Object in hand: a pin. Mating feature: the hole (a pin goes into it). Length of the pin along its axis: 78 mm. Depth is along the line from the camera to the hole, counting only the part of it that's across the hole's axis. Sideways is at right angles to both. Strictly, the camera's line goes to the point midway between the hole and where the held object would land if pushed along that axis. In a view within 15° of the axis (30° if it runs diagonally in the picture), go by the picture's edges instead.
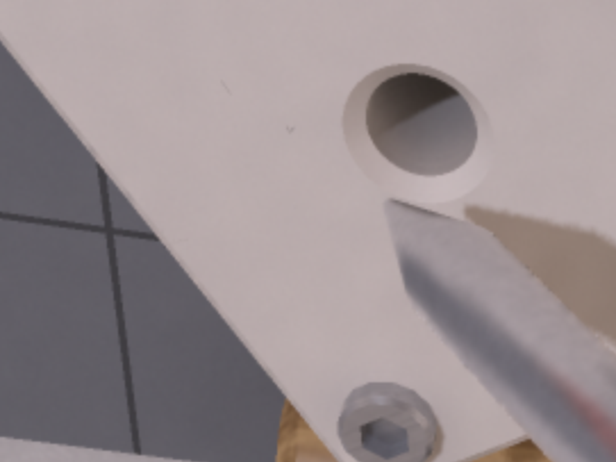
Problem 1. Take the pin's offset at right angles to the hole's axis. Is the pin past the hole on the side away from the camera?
No
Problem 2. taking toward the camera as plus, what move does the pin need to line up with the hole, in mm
-1.2 mm
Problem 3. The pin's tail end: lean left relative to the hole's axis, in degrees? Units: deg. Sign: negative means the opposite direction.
-29
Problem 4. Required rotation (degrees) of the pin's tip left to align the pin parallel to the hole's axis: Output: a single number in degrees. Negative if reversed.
-29
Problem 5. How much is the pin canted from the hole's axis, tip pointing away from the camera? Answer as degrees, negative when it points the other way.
+16
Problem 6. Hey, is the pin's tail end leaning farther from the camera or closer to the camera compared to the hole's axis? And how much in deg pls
closer, 16°
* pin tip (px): [389, 206]
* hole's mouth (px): [418, 135]
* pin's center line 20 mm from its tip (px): [562, 385]
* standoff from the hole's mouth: 9.7 mm
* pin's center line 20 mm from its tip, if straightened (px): [321, 437]
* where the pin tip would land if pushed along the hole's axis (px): [417, 115]
